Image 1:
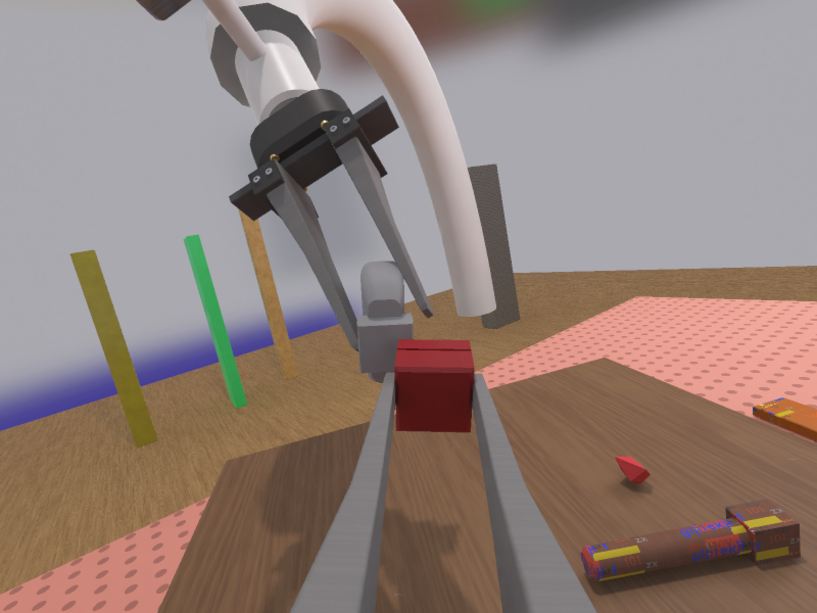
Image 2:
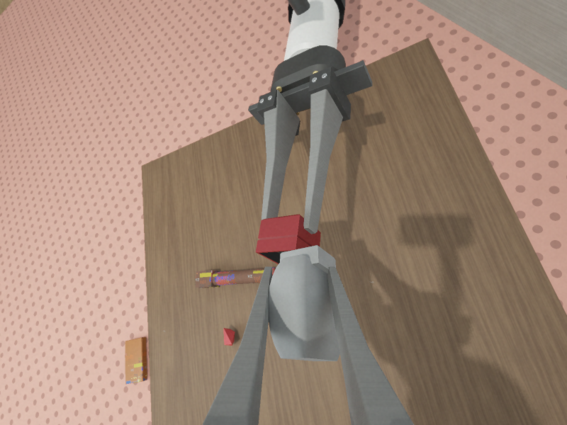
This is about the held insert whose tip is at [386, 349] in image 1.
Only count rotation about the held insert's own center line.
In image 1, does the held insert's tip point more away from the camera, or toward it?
Toward

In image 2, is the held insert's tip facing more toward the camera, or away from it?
Away

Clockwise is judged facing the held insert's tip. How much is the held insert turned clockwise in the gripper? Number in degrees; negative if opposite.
30
